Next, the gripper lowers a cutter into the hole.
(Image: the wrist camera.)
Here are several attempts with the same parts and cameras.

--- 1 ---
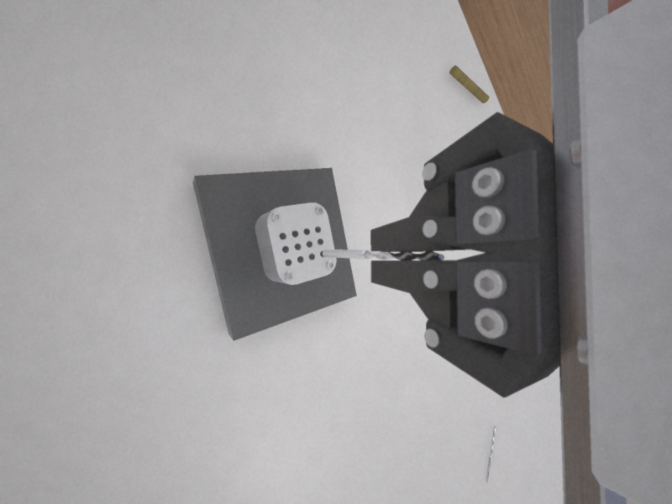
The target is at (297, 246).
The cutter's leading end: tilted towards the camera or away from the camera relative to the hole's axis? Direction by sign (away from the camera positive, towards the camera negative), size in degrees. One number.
-10
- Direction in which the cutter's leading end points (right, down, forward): [-0.65, -0.02, 0.76]

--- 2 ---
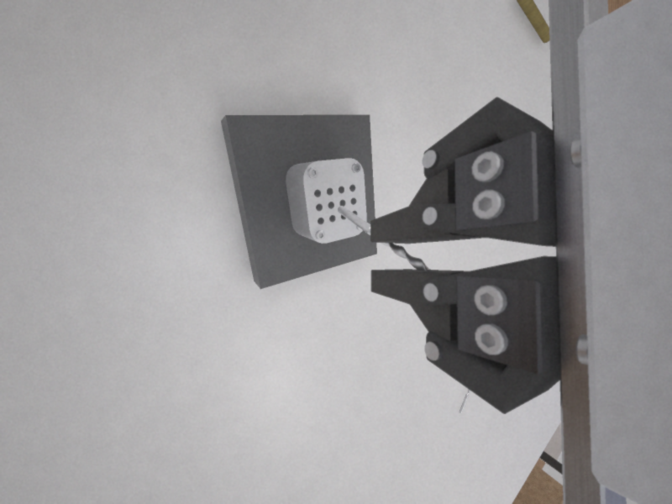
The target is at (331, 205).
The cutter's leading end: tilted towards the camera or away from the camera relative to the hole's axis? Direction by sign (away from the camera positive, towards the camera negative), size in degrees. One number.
-1
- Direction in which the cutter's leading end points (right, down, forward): [-0.47, -0.46, 0.76]

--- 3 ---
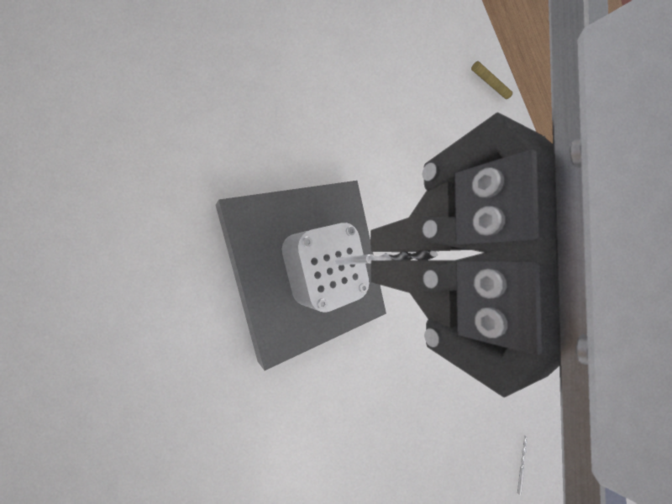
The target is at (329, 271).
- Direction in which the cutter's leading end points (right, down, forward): [-0.49, 0.07, 0.87]
